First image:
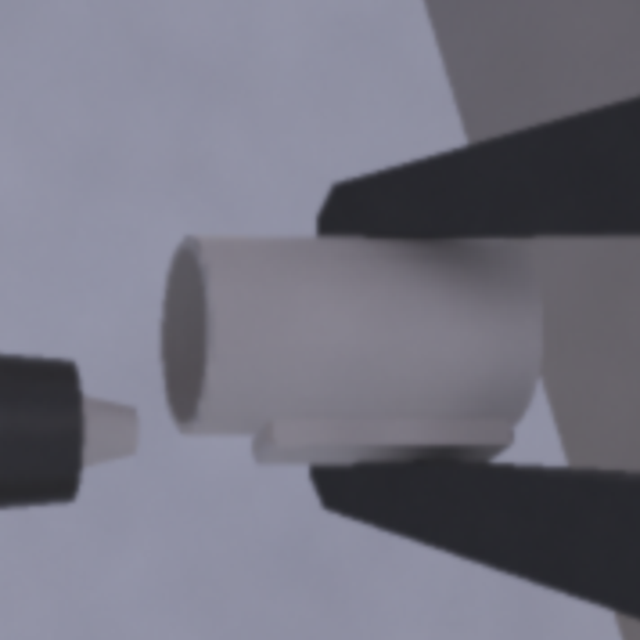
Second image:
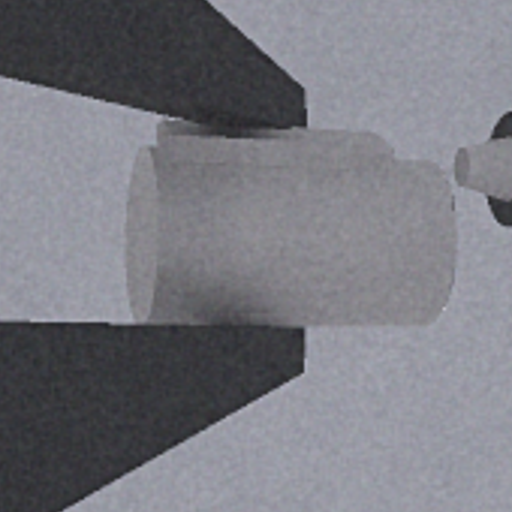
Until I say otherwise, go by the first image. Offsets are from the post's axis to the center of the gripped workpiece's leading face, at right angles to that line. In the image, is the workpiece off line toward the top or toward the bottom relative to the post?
Toward the top
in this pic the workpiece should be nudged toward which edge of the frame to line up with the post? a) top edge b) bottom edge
b
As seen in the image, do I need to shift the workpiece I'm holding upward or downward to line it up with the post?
downward
